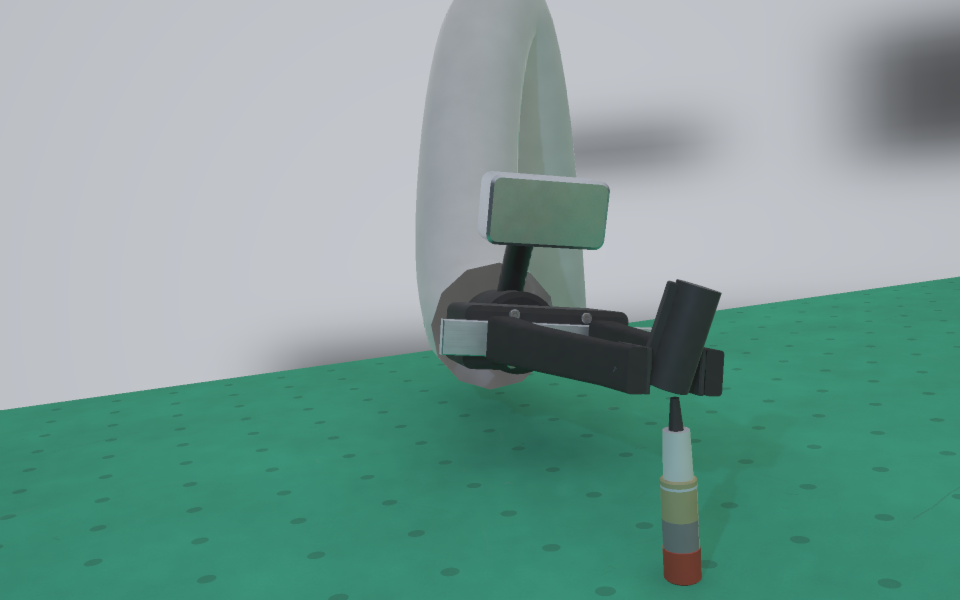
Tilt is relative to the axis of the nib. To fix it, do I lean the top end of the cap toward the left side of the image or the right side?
Left side
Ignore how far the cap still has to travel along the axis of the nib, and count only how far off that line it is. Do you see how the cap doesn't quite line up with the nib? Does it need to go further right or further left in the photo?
It needs to go further right.
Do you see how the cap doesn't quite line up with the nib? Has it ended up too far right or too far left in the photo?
It's ended up too far left.
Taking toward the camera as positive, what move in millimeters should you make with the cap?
2 mm
